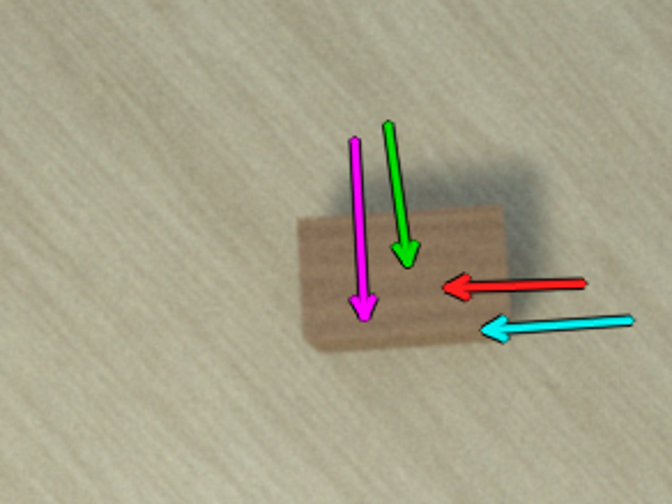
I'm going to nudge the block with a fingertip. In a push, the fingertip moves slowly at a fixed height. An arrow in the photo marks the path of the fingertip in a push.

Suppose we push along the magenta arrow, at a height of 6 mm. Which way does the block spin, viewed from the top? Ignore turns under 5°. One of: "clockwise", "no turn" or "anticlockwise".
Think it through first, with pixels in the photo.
The push goes from (354, 140) to (364, 317).
In the photo, it goes mostly down.
The center of mass is at (407, 282). Projected to the push's height, it's at (410, 289).
The push's line passes left of the center of mass.
Pushing down, left of the center of mass, turns it counterclockwise.
Answer: anticlockwise
